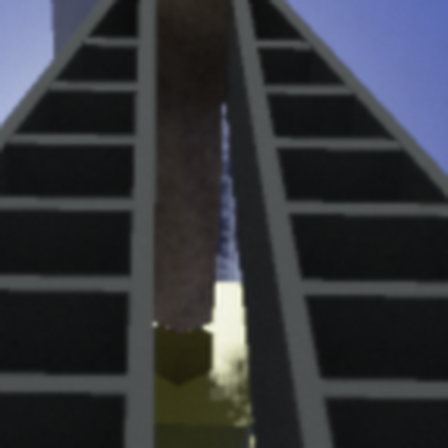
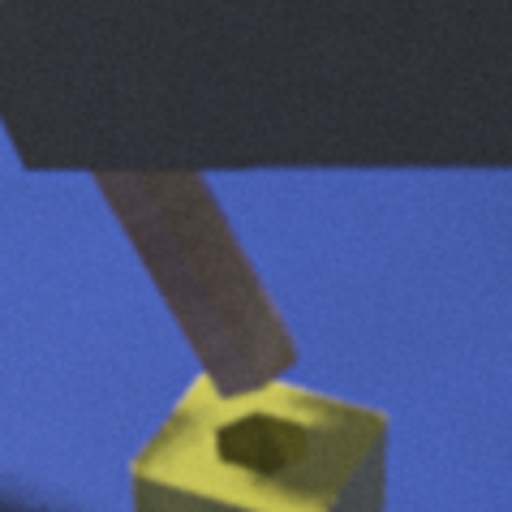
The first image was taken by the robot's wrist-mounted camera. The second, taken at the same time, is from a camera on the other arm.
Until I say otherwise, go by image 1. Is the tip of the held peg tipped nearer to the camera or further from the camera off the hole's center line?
nearer

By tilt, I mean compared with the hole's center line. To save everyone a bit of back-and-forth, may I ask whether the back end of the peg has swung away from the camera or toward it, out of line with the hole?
Away

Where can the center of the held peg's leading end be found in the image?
(179, 314)

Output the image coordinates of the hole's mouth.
(179, 349)

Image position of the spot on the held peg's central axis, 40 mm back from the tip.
(190, 28)

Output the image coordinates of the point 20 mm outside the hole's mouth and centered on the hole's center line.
(183, 268)

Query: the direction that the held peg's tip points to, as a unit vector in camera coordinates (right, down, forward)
[-0.03, 0.97, 0.25]

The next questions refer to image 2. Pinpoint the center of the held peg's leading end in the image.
(260, 373)

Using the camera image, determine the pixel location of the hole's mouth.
(261, 442)

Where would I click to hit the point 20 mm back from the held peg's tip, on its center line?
(166, 207)

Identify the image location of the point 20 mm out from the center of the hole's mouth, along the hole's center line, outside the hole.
(259, 285)

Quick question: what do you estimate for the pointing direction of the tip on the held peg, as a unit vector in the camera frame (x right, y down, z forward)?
[0.46, 0.76, 0.45]

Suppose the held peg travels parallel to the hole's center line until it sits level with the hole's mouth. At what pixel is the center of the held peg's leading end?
(261, 443)

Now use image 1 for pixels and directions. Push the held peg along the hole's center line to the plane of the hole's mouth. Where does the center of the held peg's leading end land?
(177, 350)

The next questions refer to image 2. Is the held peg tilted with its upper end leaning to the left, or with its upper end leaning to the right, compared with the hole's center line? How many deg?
left, 27.1 deg

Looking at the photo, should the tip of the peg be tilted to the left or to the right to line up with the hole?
To the left.
